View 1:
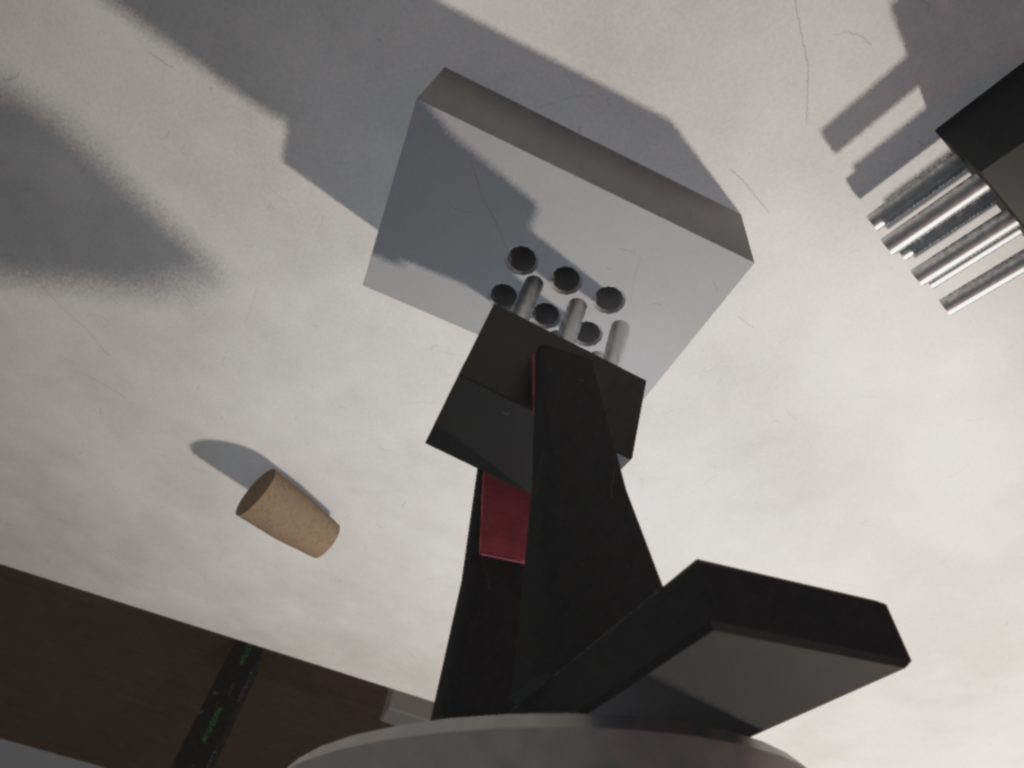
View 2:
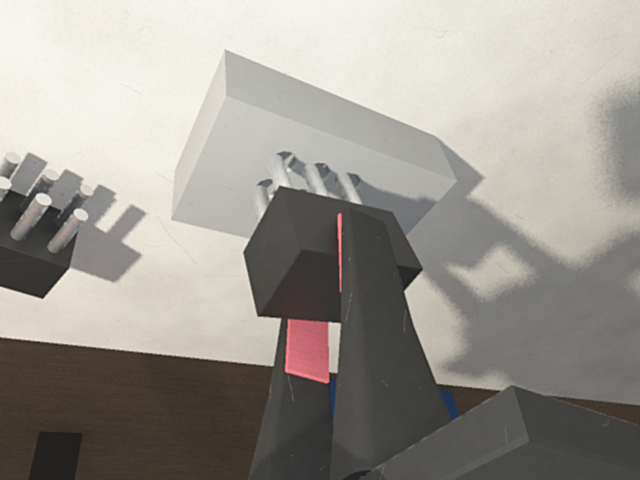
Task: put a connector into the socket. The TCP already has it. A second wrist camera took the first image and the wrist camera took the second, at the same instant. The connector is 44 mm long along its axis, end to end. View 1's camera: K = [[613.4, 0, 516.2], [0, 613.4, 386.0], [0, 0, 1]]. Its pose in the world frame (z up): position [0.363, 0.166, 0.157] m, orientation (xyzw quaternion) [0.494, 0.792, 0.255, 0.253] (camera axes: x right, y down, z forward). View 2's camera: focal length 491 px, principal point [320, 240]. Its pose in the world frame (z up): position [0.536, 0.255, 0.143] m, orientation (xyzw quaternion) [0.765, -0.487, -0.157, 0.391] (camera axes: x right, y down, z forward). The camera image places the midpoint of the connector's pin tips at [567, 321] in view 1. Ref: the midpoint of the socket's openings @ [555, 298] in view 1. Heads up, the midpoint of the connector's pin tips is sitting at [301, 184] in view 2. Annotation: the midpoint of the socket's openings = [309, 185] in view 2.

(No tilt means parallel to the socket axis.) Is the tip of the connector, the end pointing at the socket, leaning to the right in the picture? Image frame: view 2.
No
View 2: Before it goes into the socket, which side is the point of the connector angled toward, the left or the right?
It's angled toward the left.
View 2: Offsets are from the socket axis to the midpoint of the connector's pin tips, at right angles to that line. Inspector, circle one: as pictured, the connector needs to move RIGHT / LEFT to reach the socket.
Right
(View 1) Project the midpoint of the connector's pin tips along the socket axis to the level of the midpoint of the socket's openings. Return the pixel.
[568, 313]
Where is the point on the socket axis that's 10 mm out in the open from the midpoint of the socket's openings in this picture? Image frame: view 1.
[551, 320]
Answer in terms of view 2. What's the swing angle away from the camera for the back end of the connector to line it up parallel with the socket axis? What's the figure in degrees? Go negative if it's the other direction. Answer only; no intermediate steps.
+1
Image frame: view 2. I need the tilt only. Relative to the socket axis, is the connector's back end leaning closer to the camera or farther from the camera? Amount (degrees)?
1° closer
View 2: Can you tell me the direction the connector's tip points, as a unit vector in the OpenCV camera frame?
[-0.26, -0.71, 0.66]
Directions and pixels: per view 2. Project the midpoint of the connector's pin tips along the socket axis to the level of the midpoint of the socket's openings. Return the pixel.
[299, 176]
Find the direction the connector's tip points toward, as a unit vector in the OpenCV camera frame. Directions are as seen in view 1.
[0.27, -0.67, 0.69]
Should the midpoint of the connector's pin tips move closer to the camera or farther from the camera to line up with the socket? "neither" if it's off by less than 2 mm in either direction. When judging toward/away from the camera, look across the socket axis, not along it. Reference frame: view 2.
Farther
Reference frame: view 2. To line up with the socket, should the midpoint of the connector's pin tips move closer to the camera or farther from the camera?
Farther
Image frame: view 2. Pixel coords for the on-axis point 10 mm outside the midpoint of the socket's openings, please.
[314, 207]
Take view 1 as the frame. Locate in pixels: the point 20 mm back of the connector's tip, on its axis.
[549, 374]
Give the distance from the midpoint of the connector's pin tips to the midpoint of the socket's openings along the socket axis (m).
0.0039
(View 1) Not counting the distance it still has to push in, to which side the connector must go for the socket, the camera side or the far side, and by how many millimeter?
To the camera side, 3.8 mm.
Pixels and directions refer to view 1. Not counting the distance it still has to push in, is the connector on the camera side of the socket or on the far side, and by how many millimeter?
On the far side, 3.8 mm.
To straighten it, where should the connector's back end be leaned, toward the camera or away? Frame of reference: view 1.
It should be leaned toward the camera.
